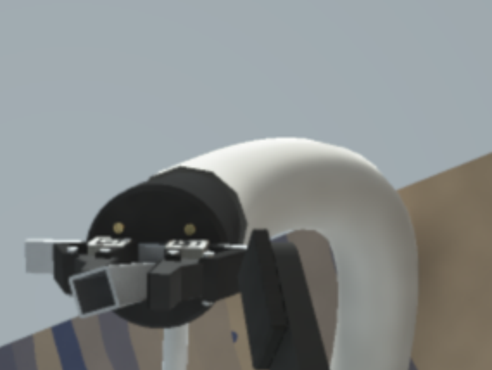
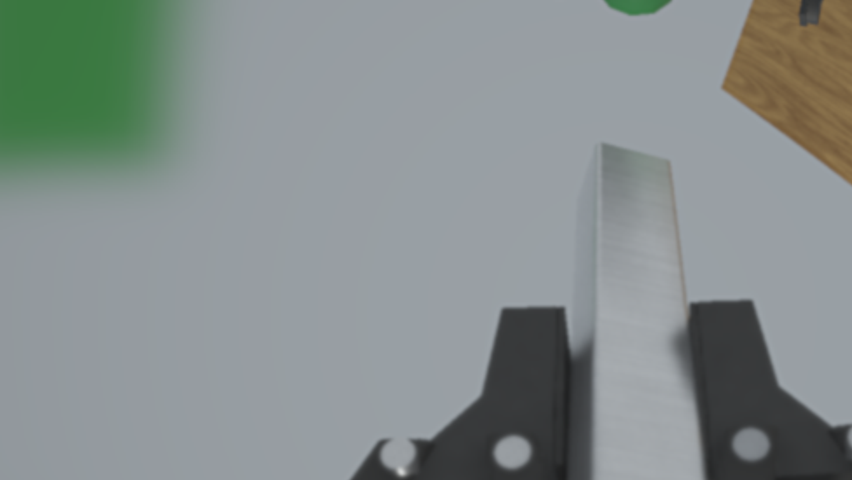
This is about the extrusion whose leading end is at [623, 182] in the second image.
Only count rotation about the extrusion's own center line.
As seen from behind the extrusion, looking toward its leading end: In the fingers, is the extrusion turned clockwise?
yes
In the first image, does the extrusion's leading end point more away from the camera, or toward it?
toward
